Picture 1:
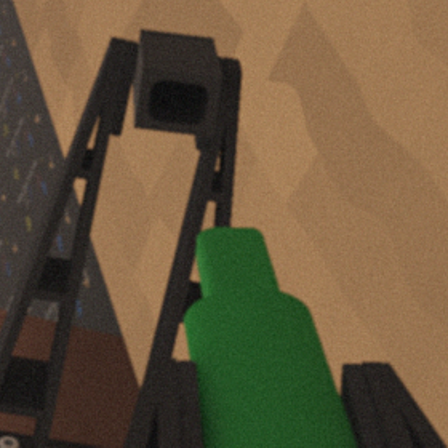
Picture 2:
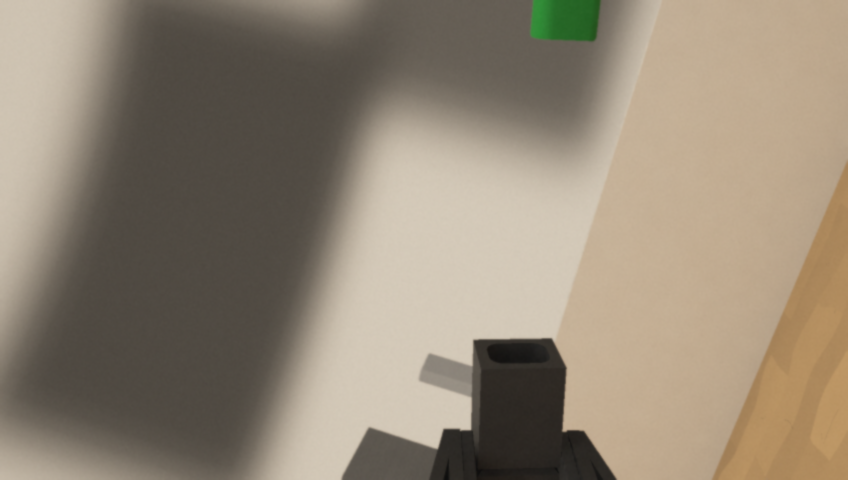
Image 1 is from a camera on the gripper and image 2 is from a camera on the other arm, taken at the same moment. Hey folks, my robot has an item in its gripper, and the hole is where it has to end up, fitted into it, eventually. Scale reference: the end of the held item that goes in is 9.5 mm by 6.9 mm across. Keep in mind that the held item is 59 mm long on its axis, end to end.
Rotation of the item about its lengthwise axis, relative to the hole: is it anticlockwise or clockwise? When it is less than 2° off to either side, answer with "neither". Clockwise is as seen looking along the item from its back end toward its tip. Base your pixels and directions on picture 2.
anticlockwise
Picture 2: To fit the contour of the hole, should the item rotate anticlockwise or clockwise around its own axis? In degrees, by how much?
clockwise, 7.0°
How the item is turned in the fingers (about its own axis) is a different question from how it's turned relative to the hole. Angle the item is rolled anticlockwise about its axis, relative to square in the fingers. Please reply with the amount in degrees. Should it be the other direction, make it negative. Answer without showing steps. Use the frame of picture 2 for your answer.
-0.1
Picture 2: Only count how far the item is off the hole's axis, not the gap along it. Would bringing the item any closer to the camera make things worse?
No
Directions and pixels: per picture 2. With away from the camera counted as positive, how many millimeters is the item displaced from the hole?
0.8 mm
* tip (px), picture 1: [229, 247]
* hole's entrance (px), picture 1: [178, 102]
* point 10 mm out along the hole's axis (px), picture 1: [180, 123]
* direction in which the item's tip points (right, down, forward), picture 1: [-0.03, -0.36, 0.93]
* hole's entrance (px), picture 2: [518, 353]
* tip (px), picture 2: [562, 39]
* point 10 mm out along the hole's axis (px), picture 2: [520, 300]
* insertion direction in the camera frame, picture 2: [0.00, 0.96, 0.30]
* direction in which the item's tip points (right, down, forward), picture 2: [-0.05, 0.95, 0.31]
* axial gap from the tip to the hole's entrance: 53.4 mm
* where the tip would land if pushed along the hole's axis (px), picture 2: [545, 353]
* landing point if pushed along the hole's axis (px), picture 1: [203, 107]
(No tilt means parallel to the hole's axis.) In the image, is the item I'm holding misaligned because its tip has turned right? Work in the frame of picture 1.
No
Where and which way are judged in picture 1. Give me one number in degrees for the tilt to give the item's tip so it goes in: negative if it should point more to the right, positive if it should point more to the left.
-2.0°
